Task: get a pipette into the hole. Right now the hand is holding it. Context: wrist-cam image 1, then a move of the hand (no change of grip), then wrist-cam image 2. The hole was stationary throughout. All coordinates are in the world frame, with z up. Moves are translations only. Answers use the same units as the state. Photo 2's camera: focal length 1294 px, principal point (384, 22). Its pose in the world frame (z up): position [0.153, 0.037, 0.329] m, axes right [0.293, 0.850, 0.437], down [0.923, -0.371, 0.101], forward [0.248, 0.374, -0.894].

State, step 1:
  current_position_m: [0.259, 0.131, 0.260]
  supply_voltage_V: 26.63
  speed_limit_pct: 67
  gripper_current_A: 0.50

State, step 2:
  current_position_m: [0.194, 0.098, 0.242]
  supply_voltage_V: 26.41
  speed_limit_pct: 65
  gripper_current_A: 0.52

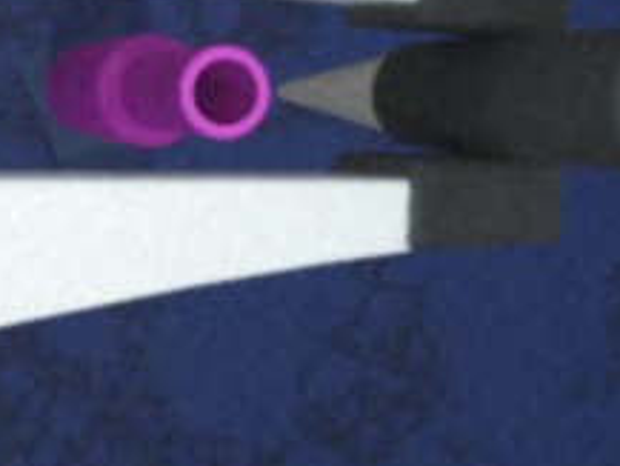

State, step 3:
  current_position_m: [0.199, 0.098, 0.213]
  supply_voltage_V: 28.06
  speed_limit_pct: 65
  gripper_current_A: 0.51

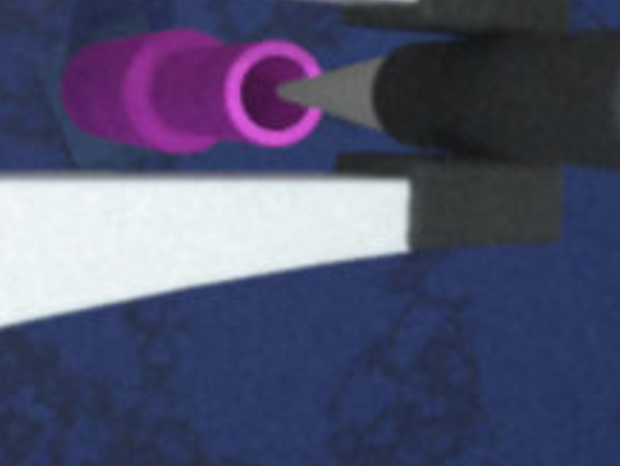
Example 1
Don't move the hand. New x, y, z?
[0.199, 0.098, 0.213]
